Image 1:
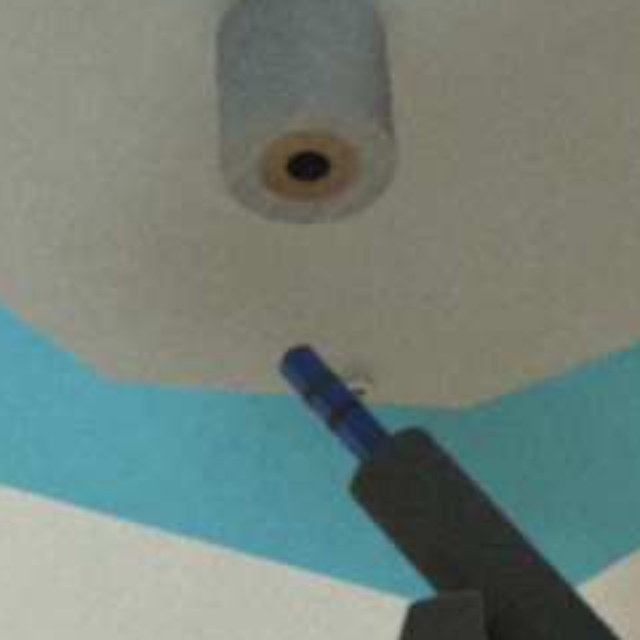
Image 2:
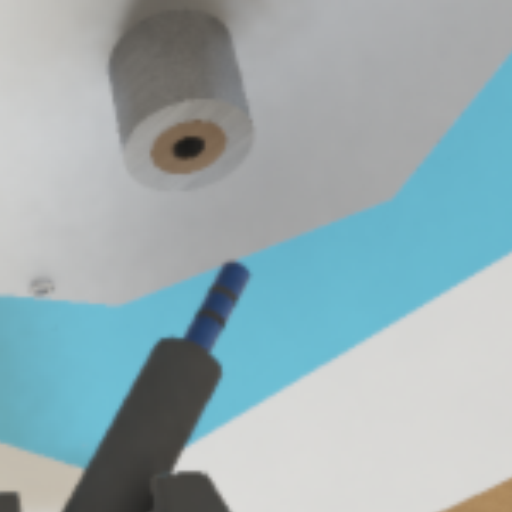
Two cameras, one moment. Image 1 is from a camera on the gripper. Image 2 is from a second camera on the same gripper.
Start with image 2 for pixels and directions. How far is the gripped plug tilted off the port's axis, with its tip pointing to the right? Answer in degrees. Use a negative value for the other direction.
32
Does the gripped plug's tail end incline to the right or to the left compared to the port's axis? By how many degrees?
left, 32°
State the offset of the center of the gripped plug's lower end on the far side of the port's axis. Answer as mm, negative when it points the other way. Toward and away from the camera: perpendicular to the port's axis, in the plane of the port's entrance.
0
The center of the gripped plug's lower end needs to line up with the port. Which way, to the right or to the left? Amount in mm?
left, 3 mm
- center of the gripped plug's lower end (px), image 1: [292, 356]
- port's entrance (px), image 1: [308, 166]
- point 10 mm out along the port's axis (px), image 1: [313, 254]
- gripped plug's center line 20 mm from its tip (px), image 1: [434, 514]
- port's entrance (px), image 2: [188, 147]
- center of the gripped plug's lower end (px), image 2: [237, 268]
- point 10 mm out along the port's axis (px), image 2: [201, 211]
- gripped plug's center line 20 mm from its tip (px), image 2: [164, 403]
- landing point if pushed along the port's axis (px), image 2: [209, 139]
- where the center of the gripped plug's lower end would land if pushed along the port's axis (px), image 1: [283, 177]
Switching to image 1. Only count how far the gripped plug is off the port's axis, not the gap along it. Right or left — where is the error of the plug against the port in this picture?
Left
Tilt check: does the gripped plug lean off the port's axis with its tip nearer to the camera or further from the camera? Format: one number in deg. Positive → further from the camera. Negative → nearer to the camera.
4
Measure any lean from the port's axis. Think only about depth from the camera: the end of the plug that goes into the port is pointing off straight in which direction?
Away from the camera
